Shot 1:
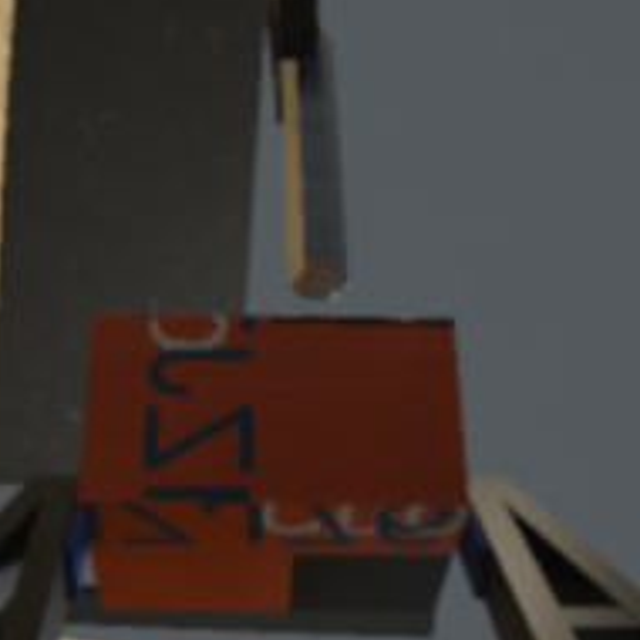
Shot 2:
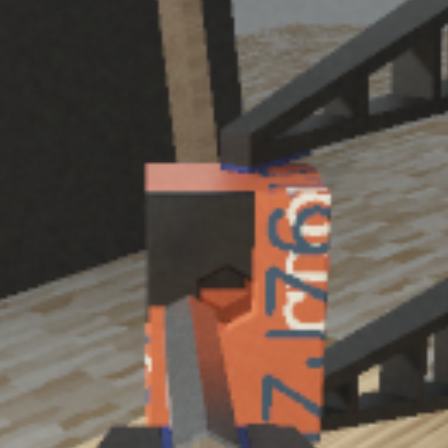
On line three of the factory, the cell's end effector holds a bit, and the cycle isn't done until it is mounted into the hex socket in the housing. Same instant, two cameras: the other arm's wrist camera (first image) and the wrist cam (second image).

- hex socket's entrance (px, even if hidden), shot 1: (302, 388)
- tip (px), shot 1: (318, 285)
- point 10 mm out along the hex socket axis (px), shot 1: (301, 302)
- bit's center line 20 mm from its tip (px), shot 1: (311, 144)
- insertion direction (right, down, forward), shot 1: [-0.02, 0.88, -0.47]
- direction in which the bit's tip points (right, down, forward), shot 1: [-0.01, 0.89, -0.46]
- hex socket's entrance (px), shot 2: (226, 298)
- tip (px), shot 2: (188, 322)
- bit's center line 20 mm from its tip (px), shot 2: (197, 390)
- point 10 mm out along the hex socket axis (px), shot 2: (231, 323)
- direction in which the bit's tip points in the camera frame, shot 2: [-0.01, -0.37, 0.93]
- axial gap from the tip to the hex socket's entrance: 15.9 mm
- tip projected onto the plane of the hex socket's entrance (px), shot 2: (184, 281)
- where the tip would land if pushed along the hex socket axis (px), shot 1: (321, 417)
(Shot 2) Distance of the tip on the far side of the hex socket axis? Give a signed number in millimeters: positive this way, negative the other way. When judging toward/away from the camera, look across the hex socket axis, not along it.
-2.9
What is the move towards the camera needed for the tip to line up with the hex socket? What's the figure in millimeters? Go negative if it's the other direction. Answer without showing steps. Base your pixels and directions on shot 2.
-2.9
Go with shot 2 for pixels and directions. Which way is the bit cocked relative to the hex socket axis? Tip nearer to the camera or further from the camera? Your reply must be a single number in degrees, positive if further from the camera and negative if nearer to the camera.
-1
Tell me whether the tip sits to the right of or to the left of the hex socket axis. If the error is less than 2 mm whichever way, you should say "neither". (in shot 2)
left
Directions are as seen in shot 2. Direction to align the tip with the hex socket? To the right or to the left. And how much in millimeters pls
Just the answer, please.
4.6 mm right
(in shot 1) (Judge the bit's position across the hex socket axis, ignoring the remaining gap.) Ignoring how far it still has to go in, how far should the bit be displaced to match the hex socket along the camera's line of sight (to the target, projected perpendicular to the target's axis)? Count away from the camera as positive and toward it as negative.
-5.2 mm
